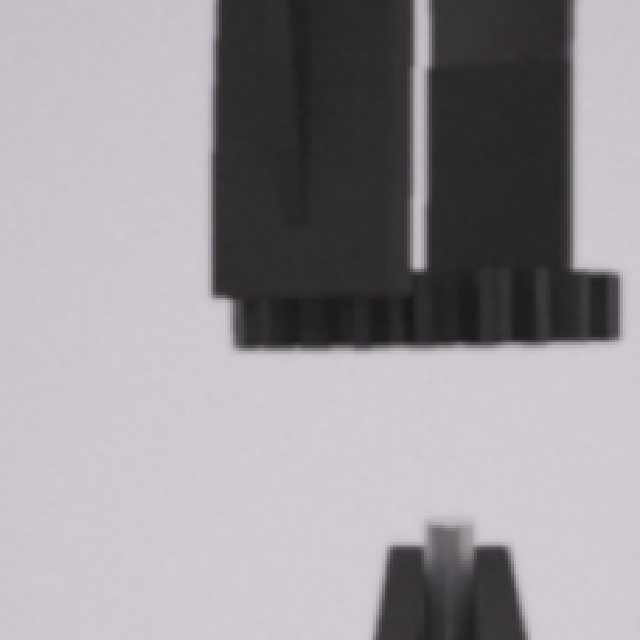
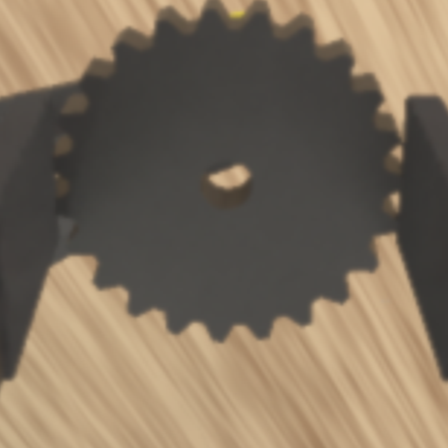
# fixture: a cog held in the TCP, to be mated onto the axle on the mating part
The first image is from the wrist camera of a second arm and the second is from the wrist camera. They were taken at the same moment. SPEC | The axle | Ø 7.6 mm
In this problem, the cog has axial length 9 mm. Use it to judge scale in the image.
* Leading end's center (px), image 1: (427, 340)
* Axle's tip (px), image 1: (449, 520)
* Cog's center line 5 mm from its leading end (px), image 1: (426, 305)
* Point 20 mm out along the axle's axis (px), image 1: (450, 385)
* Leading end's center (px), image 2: (228, 164)
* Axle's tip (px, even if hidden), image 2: (245, 123)
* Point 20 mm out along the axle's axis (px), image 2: (247, 162)
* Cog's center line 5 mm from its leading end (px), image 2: (227, 175)
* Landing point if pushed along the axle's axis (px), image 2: (228, 112)
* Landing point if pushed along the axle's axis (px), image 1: (426, 523)
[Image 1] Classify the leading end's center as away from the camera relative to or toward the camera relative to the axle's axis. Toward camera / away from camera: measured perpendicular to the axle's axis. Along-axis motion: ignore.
Toward
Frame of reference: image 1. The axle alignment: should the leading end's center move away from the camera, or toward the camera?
Away
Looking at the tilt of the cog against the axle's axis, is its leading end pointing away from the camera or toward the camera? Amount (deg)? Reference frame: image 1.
Away, 0.9 deg
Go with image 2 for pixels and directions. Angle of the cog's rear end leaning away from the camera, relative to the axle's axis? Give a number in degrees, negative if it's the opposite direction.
-0.8
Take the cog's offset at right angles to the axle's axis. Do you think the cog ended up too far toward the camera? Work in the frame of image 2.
Yes
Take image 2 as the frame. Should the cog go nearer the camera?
No
